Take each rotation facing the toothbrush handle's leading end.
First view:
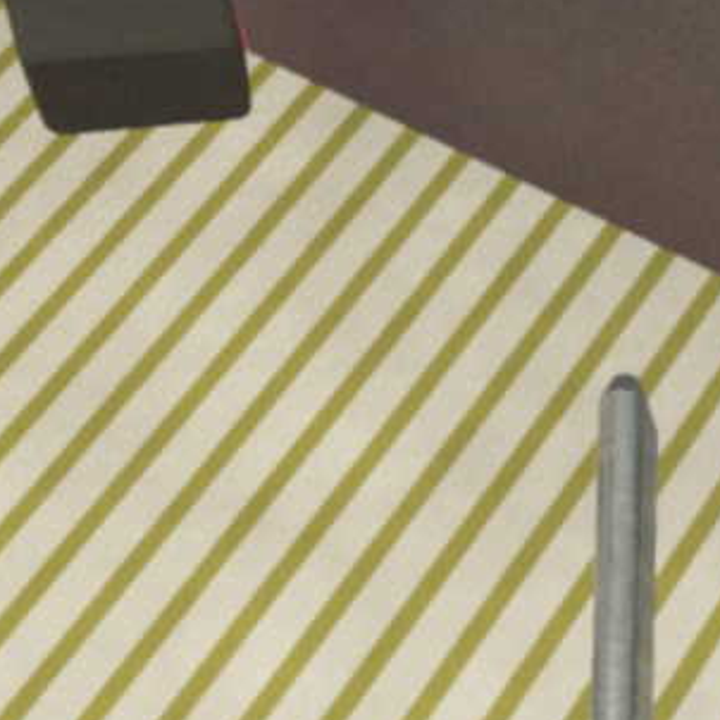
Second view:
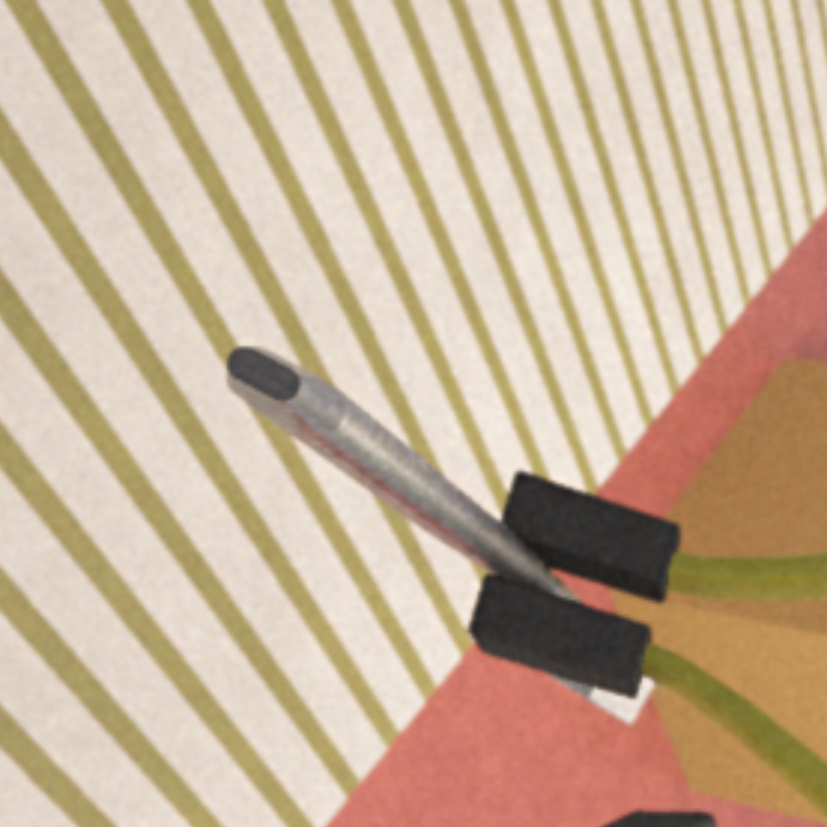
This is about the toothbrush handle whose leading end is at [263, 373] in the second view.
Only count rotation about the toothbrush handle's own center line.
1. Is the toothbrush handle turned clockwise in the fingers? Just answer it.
yes
